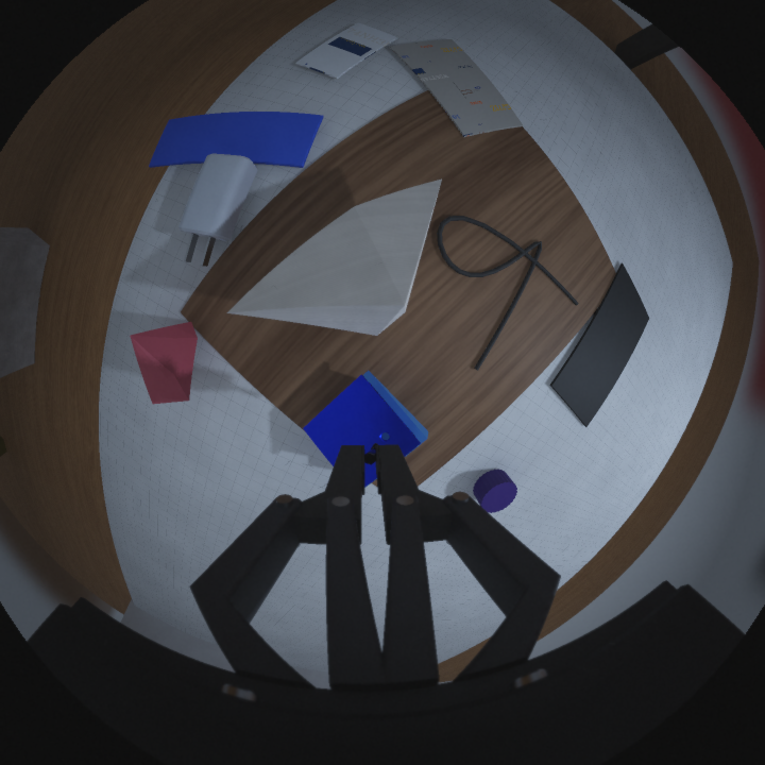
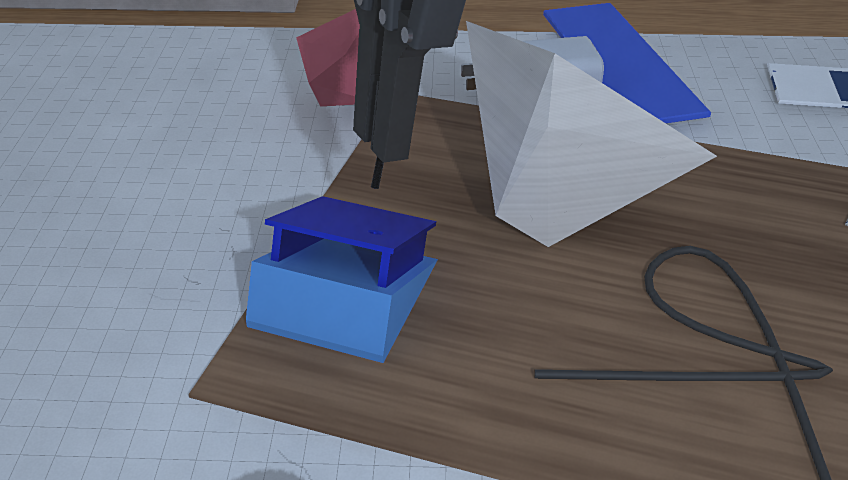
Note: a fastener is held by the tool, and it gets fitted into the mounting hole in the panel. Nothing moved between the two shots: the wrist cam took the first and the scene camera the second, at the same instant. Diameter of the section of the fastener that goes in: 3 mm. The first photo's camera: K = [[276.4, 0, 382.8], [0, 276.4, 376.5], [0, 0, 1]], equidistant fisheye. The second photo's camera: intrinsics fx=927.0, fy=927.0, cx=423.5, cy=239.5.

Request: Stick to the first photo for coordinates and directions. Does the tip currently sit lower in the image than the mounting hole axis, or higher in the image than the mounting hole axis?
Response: lower
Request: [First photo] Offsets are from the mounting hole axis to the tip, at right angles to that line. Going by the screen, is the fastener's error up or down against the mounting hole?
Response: The error is down on the screen.
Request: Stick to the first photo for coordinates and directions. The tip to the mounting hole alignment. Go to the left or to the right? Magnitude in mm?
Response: right, 1.6 mm
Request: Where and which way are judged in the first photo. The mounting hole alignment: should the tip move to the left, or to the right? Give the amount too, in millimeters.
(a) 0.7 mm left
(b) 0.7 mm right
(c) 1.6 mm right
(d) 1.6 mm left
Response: c
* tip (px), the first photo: (375, 446)
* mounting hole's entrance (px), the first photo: (385, 436)
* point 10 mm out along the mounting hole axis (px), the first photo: (381, 440)
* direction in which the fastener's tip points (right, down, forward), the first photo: [0.07, 0.04, 1.00]
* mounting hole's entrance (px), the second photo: (375, 232)
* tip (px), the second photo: (374, 187)
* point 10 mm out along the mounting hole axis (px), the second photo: (379, 204)
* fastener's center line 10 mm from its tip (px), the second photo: (380, 160)
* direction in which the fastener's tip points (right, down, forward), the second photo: [-0.21, 0.91, 0.35]
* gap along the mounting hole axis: 15.5 mm
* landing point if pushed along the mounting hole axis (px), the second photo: (368, 230)
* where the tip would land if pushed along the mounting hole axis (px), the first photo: (382, 439)
